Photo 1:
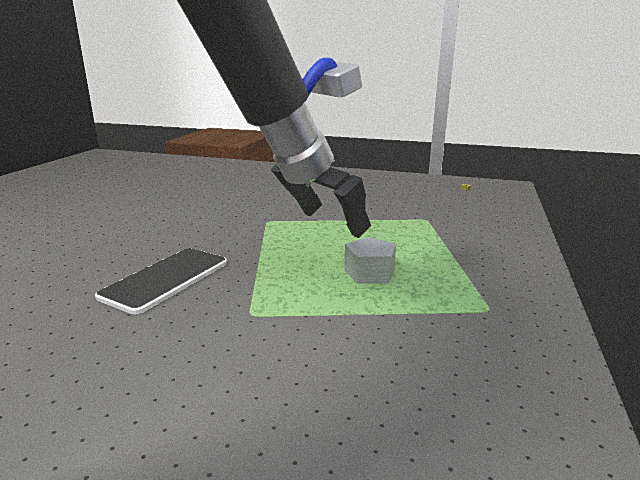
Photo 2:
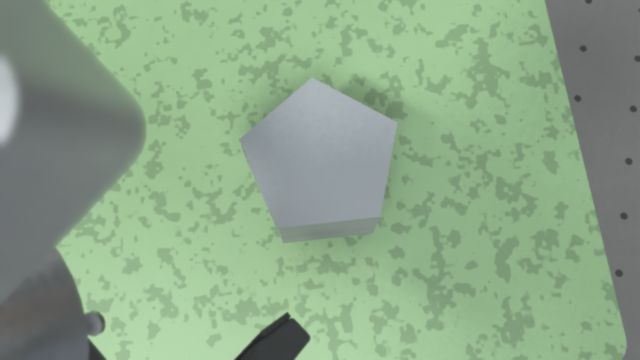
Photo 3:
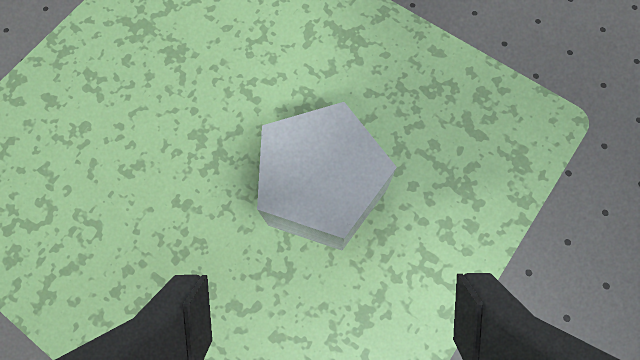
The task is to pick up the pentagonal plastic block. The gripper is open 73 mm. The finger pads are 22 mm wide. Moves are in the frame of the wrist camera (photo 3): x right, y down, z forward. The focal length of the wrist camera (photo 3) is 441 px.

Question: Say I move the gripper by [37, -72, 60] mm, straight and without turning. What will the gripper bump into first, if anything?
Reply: Nothing

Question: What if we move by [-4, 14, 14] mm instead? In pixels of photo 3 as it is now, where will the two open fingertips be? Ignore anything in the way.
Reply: [207, 338] and [428, 337]

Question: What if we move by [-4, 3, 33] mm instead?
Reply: [220, 289] and [415, 288]

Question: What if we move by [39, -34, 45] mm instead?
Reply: [334, 191] and [517, 189]
